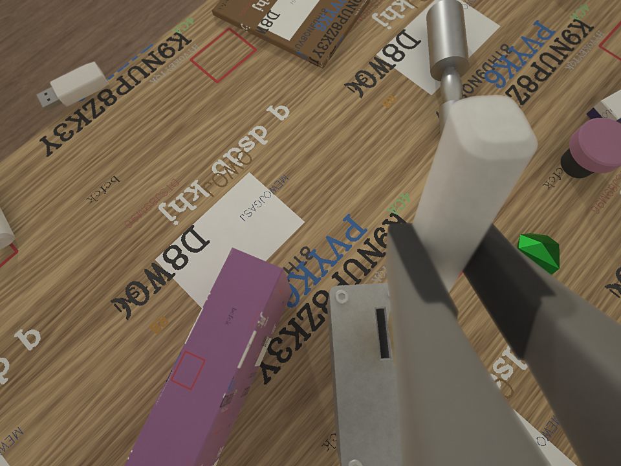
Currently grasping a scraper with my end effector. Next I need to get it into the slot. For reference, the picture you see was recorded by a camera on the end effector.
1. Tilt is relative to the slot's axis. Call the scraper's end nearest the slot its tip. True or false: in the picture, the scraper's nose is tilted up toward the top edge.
False

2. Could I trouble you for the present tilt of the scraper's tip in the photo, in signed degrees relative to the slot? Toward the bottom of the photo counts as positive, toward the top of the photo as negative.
+17°

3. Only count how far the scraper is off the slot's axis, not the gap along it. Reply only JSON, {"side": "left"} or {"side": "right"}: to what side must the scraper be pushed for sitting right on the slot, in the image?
{"side": "left"}

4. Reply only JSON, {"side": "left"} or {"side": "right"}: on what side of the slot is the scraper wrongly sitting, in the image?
{"side": "right"}

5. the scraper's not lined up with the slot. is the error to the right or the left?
to the right

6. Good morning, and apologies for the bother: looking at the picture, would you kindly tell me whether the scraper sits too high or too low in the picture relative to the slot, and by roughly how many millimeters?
Too low, by 6 mm

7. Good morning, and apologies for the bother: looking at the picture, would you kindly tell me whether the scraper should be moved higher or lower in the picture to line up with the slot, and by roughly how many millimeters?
Higher, by 6 mm
